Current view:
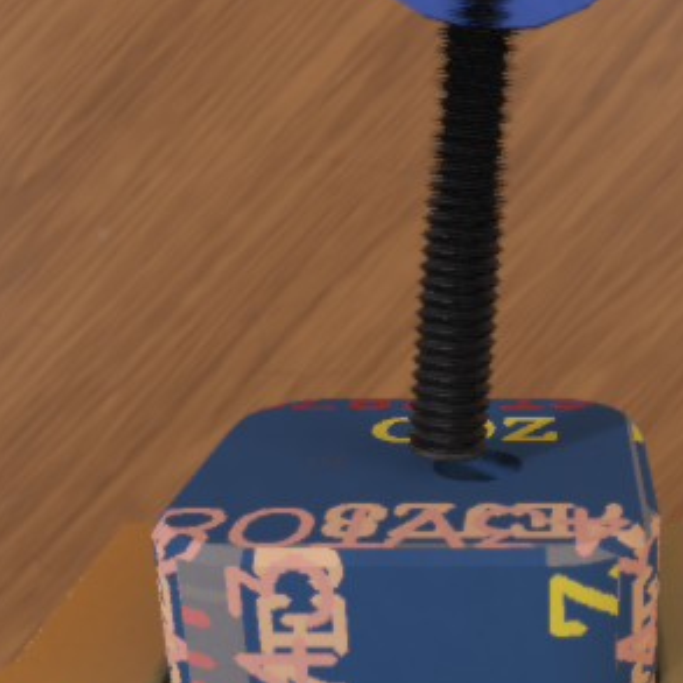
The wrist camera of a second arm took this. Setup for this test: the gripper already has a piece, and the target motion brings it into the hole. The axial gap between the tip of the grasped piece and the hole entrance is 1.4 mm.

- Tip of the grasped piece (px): (446, 450)
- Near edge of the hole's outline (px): (479, 481)
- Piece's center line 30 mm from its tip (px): (479, 20)
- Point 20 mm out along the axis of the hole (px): (470, 193)
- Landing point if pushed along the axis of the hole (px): (447, 468)
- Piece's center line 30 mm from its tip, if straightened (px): (430, 16)
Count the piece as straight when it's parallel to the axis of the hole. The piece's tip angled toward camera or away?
toward
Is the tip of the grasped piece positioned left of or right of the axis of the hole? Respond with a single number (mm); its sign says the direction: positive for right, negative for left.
-2
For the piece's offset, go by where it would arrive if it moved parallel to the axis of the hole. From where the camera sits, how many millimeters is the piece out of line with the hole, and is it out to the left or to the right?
2 mm, to the left
